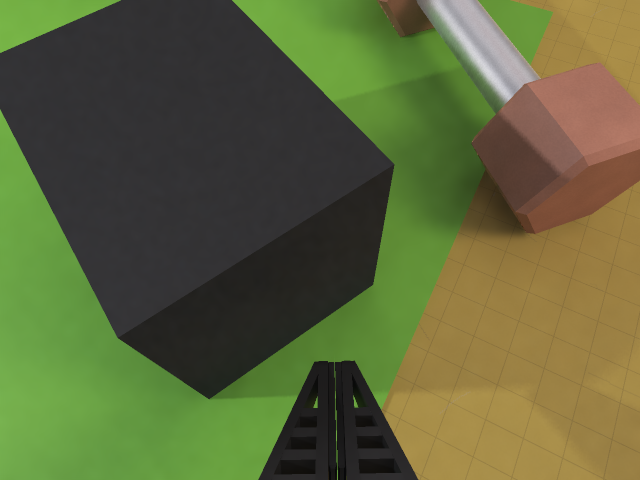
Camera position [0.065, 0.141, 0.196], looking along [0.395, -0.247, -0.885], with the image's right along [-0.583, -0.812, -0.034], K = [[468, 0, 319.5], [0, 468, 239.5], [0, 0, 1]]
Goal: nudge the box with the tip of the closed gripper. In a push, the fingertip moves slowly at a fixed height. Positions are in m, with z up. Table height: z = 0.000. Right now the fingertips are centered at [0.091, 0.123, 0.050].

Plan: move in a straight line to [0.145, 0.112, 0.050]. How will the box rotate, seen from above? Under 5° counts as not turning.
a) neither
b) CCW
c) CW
b

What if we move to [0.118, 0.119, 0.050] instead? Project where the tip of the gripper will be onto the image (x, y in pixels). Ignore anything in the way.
[297, 293]
